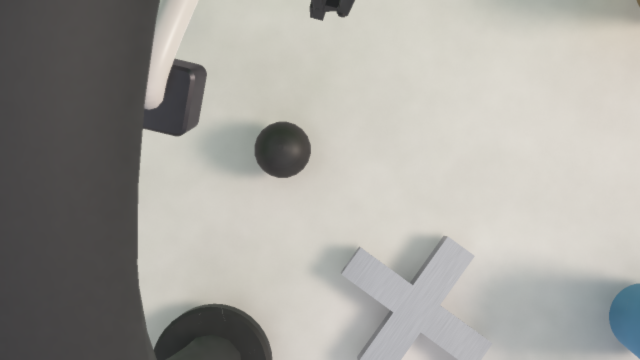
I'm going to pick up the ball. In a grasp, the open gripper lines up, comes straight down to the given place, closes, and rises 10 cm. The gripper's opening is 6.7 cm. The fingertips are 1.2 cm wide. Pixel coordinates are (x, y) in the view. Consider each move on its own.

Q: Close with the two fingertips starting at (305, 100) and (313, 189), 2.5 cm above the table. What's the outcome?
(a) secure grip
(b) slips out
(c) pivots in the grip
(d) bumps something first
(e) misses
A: b

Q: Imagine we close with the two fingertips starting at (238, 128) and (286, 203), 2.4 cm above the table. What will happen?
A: It slips out as the fingers close.

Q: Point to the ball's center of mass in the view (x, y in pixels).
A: (282, 149)

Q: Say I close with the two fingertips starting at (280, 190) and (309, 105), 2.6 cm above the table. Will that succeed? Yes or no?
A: Yes

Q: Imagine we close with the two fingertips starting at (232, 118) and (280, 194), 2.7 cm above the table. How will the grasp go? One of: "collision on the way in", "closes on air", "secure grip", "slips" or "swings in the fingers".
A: slips

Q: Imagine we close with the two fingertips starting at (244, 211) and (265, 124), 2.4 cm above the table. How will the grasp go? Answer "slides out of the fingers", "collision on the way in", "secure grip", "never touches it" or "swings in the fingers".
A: collision on the way in

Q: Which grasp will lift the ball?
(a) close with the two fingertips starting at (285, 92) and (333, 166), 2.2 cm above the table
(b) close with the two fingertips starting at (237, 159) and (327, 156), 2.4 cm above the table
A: (b)
